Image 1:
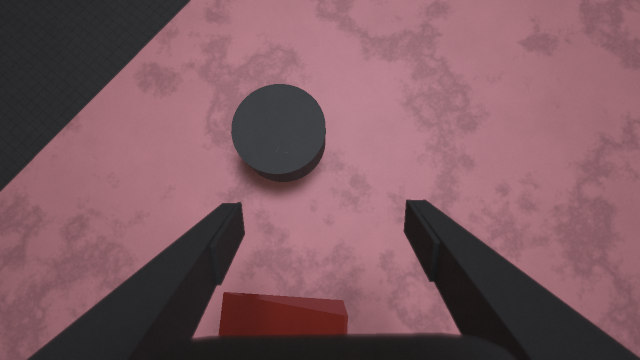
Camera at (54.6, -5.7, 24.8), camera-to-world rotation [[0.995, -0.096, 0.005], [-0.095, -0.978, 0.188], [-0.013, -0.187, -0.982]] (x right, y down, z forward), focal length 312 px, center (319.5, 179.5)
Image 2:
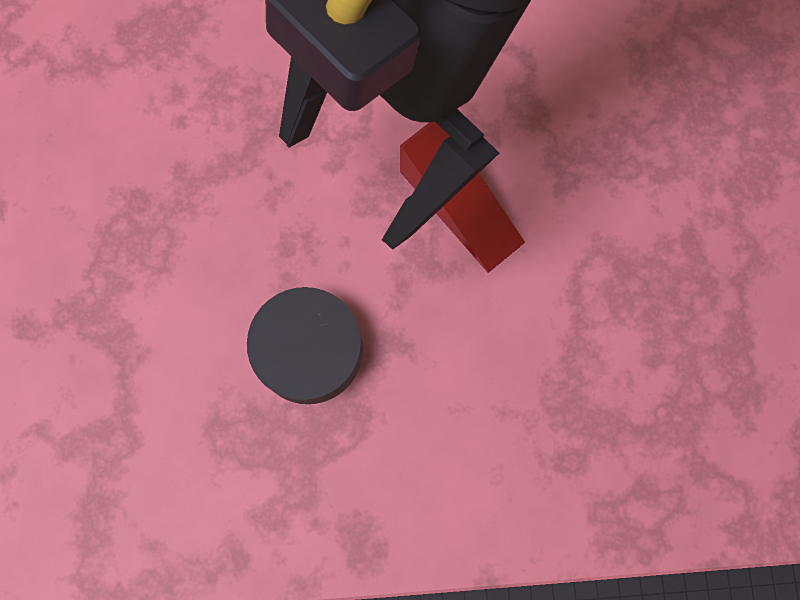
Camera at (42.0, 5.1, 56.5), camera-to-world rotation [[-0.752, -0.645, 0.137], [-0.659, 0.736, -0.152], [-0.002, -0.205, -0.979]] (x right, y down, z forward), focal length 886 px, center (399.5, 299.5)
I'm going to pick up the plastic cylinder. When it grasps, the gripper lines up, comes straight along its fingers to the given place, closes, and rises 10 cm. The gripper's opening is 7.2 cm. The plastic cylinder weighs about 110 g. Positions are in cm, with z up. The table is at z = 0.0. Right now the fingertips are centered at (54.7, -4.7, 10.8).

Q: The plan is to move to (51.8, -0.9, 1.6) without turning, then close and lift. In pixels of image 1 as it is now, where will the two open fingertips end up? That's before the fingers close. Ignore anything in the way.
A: (233, 180) and (327, 179)

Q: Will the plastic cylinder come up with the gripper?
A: No.

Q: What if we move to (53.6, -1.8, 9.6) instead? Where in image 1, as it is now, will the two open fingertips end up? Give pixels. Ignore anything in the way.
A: (225, 164) and (367, 161)

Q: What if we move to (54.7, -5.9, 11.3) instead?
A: (242, 247) and (411, 244)

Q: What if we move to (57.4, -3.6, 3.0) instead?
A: (309, 207) and (412, 205)

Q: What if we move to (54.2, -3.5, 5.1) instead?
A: (257, 206) and (371, 204)

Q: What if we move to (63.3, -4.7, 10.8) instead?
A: (433, 199) and (594, 197)

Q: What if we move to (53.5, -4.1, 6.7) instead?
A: (240, 214) and (364, 212)

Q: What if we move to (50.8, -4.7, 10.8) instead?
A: (157, 226) and (317, 223)
